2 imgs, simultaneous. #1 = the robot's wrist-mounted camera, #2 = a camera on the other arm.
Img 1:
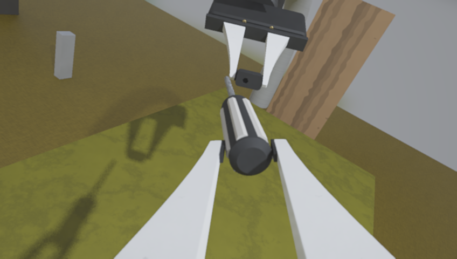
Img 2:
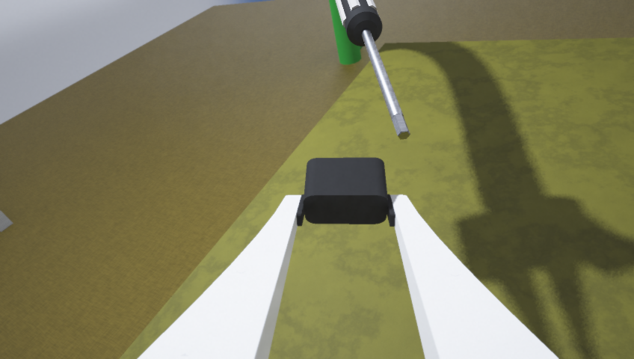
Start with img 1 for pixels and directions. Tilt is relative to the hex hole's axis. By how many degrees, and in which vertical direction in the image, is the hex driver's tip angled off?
2° up
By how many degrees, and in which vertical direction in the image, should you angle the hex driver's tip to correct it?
2° down
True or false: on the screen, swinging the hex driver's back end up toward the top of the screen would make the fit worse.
False
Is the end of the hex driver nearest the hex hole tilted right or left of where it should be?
left
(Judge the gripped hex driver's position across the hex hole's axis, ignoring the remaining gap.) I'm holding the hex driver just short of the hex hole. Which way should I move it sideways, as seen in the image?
Right.
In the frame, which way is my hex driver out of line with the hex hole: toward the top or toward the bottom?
top
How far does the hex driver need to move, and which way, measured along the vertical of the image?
5.6 mm toward the bottom
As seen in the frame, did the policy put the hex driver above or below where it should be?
Above
